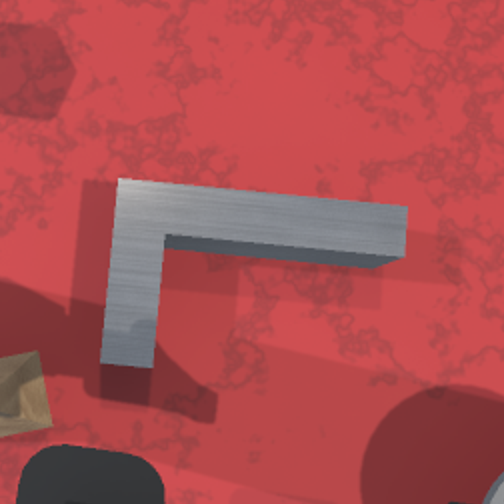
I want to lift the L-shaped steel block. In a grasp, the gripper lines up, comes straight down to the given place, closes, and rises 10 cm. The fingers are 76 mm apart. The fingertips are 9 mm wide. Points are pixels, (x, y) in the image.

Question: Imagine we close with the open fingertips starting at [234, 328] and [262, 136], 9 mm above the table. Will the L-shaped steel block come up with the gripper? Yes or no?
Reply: Yes
